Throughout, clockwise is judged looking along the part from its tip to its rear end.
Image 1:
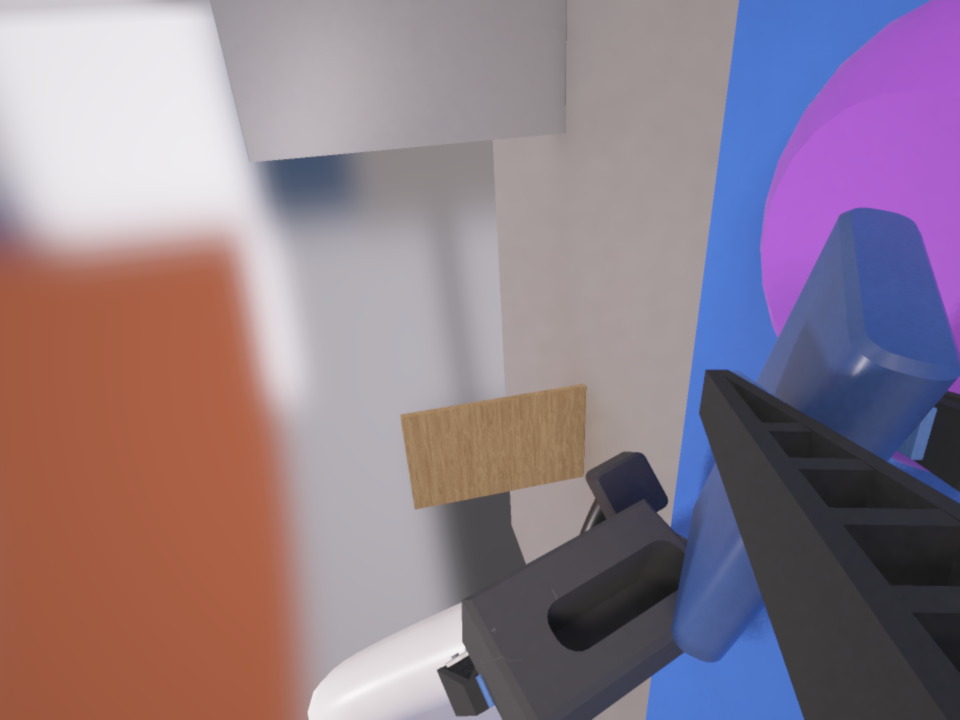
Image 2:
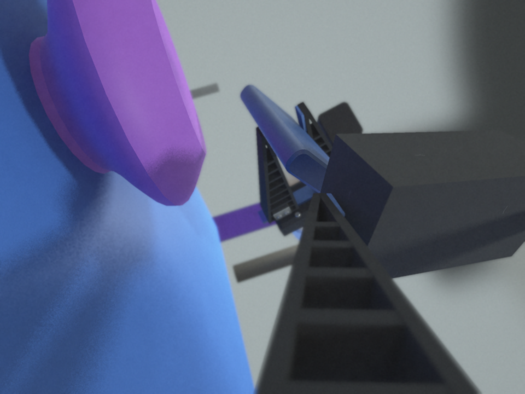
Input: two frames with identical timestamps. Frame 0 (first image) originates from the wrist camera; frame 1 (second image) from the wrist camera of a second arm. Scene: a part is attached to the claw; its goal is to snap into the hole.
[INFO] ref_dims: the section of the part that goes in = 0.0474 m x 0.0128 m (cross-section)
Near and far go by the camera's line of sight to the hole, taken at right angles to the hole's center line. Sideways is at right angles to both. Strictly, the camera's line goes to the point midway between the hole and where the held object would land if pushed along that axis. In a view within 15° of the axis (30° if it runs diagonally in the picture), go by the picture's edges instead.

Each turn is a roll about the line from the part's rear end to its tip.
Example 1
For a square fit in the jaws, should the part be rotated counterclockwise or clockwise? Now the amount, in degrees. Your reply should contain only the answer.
Clockwise, 25 degrees

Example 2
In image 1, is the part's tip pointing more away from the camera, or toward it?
Away
